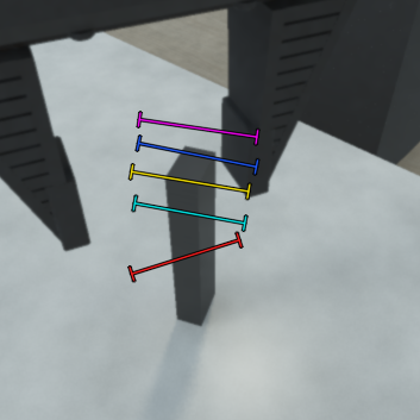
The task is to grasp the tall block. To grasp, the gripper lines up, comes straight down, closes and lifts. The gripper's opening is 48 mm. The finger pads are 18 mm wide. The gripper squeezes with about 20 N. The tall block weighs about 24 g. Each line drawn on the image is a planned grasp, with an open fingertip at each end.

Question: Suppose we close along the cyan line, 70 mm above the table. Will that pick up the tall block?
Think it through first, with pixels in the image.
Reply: Open fingertips: (134, 203) and (244, 223)
Way in: clear.
The fingers overlap it by 24 mm from their tips.
Width at the pads: 13 mm
Once gripped, the pads press on it head-on.
Weight: about 24 g
Center of mass: (194, 245), 4 mm horizontally from the middle of where it's gripped
The pads can hold that.
Answer: Yes.
